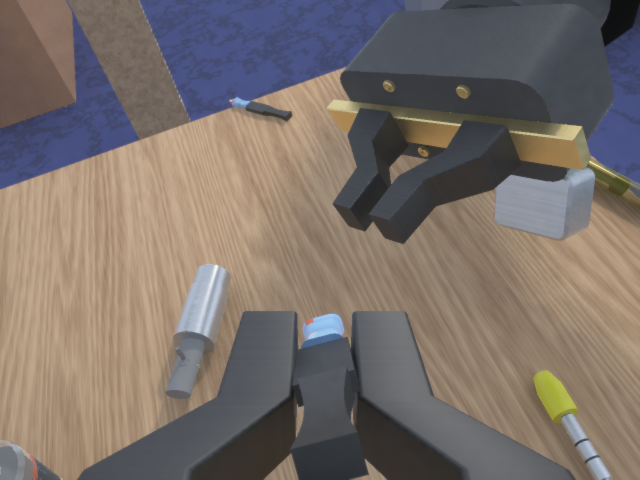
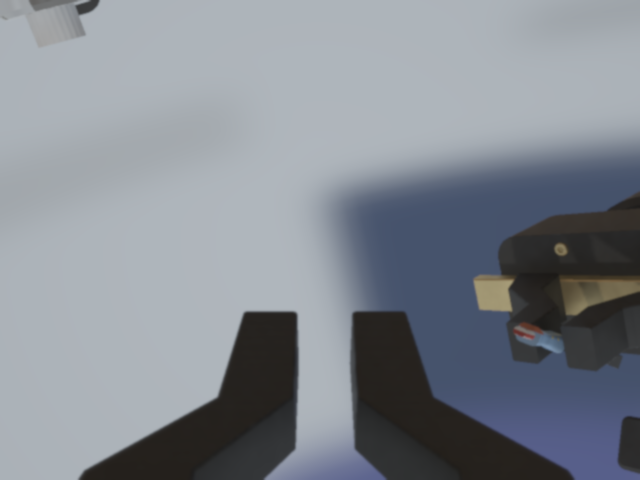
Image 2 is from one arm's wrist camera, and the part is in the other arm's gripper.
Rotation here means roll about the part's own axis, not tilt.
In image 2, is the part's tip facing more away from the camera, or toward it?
toward

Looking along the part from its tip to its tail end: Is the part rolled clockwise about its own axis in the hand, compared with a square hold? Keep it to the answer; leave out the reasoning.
yes
